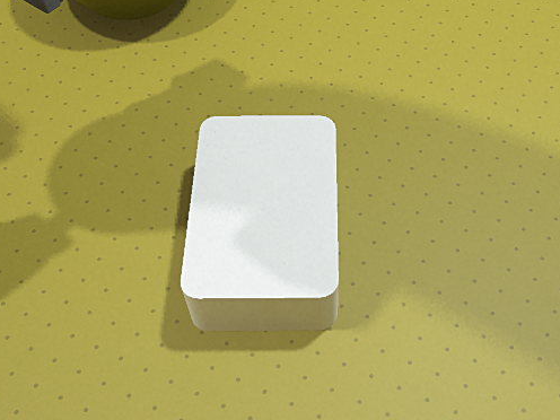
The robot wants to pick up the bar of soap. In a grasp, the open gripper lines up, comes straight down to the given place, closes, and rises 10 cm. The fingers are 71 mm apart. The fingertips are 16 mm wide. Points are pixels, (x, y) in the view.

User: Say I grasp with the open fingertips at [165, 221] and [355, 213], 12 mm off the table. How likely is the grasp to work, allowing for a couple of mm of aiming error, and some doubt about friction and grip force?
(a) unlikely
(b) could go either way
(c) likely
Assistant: c
